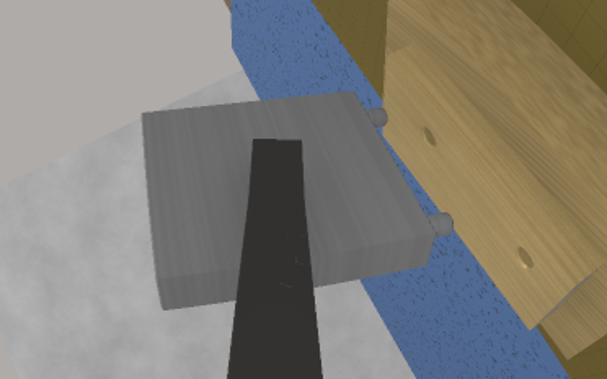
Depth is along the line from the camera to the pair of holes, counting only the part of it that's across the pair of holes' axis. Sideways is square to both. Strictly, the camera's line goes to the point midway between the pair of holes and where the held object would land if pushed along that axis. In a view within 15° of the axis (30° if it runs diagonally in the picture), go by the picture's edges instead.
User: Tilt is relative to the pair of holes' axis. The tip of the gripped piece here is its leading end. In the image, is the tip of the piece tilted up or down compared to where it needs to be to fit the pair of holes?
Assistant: down

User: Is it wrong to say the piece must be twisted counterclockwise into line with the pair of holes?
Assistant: Yes

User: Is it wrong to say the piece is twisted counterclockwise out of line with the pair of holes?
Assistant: No

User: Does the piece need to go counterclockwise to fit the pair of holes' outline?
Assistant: No

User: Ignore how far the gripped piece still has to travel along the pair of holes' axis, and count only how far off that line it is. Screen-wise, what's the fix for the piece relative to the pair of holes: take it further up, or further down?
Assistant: Take it further down on the screen.

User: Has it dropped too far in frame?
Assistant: No

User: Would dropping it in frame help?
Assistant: Yes
